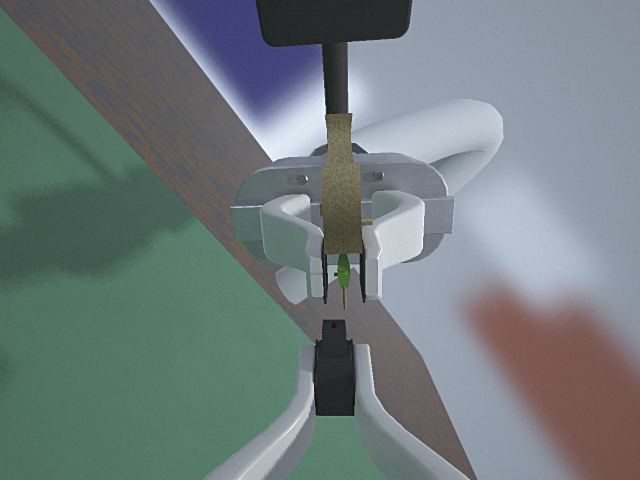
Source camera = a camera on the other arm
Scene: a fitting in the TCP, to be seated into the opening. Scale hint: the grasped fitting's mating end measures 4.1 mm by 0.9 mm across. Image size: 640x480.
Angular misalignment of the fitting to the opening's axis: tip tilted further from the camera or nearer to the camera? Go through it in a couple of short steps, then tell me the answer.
Tip at [345, 308]
50 mm back along its center line: [339, 131]
If it were straight, that would be at [343, 126]
The difference has a component of 3.7 px further from the camera
At about 0.71 px/mm, that's 3.7 / 0.71 = 5.2 mm
Its back end leans asin(5.2 / 50) = 6° that way, so its tip points nearer to the camera
Final answer: nearer
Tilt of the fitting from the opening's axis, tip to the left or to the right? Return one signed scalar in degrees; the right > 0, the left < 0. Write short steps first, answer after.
Tip at [345, 308]
50 mm back along its center line: [339, 131]
If it were straight, that would be at [343, 126]
The difference has a component of 4.5 px to the left
At about 3.67 px/mm, that's 4.5 / 3.67 = 1.2 mm
Its back end leans asin(1.2 / 50) = 1° that way, so its tip points to the right
Final answer: +1
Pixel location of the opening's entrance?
[333, 325]
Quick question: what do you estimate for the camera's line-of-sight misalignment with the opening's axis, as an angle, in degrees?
69°
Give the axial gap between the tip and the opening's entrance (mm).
4.7 mm
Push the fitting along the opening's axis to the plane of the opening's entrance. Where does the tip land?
[345, 324]
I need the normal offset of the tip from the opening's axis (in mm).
3.3 mm
